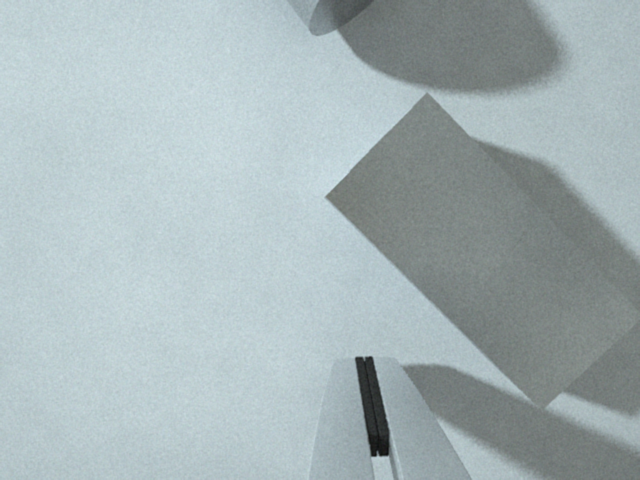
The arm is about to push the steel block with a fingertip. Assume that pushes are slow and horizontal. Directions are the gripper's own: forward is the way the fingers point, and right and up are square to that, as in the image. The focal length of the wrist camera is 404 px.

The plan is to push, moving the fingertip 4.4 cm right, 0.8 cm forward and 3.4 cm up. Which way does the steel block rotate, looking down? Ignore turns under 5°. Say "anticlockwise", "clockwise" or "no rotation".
anticlockwise
